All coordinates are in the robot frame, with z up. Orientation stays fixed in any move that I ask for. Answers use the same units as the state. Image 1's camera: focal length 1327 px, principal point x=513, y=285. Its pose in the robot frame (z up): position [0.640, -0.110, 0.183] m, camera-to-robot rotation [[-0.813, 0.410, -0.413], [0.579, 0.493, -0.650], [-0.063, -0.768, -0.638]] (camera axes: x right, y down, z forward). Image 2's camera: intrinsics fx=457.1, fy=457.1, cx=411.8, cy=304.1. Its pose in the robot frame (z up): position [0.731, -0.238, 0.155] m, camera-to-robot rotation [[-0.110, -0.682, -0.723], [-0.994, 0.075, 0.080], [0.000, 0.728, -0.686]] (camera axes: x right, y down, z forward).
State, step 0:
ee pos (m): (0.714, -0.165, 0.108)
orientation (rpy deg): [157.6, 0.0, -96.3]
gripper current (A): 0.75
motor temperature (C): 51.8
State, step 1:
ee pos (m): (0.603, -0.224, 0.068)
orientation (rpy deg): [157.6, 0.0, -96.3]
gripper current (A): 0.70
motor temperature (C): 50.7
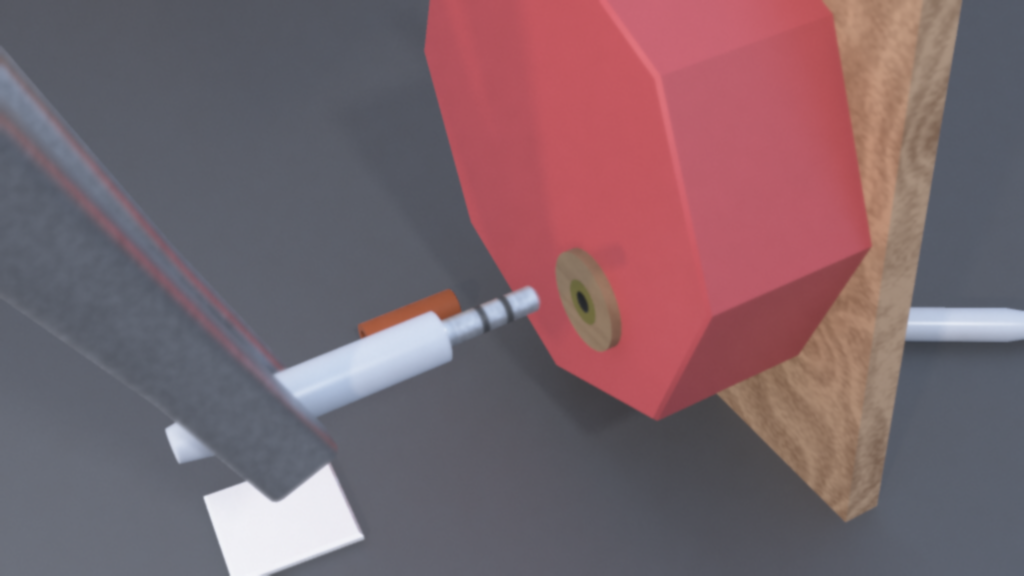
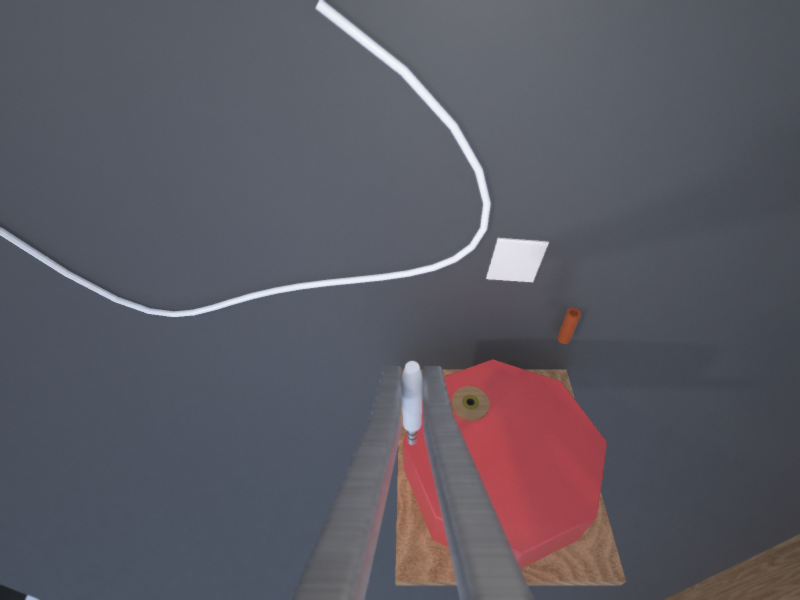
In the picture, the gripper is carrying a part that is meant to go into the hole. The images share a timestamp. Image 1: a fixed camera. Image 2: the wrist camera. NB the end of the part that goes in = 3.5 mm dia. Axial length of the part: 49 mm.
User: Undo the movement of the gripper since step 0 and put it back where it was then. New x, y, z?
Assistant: (0.714, -0.165, 0.108)
